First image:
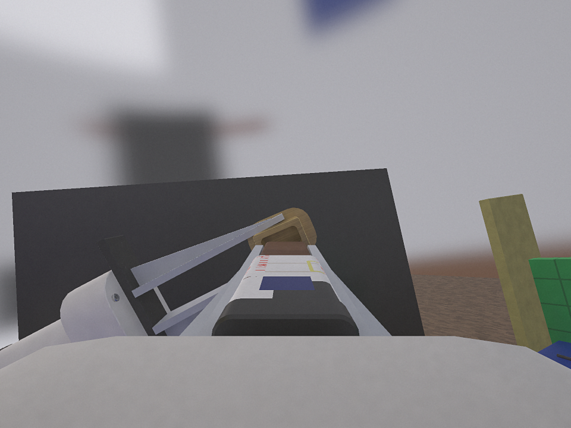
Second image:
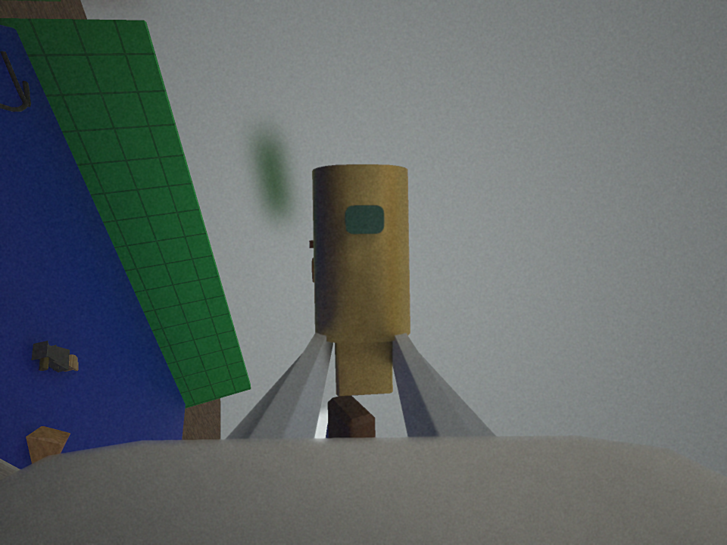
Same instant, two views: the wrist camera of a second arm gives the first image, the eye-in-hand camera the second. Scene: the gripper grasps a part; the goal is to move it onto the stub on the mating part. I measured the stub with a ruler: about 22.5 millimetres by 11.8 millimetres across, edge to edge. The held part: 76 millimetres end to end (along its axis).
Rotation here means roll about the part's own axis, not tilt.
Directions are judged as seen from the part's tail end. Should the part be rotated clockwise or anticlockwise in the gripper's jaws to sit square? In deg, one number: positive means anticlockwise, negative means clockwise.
-4
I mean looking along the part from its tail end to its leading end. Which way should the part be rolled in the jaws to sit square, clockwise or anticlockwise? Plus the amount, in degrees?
Clockwise, 4°
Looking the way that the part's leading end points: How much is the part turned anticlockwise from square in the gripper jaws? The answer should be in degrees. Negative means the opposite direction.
4
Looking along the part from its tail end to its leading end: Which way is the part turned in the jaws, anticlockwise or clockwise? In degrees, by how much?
Anticlockwise, 4°
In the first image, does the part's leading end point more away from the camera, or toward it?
Toward
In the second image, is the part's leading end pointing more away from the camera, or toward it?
Away
